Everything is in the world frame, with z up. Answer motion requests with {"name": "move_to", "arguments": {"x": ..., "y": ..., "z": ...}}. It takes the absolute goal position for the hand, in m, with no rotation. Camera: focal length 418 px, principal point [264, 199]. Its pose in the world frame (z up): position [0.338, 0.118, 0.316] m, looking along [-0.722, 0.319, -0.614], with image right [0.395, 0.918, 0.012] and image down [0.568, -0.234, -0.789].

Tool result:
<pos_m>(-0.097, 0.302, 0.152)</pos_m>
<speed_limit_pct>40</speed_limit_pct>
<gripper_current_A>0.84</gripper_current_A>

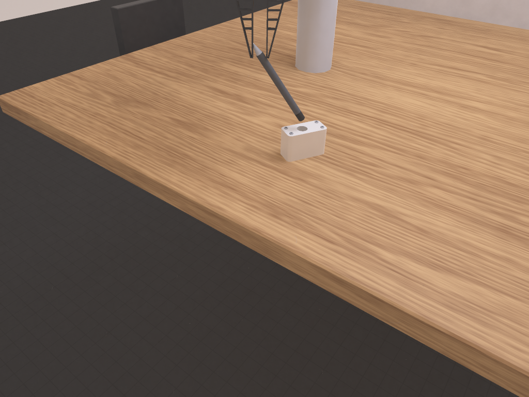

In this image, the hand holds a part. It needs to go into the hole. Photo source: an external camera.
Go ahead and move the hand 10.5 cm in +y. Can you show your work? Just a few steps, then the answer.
Now at (-0.097, 0.302, 0.152)
Move by (0.000, 0.105, 0.000)
x: -0.097 + 0.000 = -0.097
y: 0.302 + 0.105 = 0.407
z: 0.152 + 0.000 = 0.152
Answer: {"name": "move_to", "arguments": {"x": -0.097, "y": 0.407, "z": 0.152}}
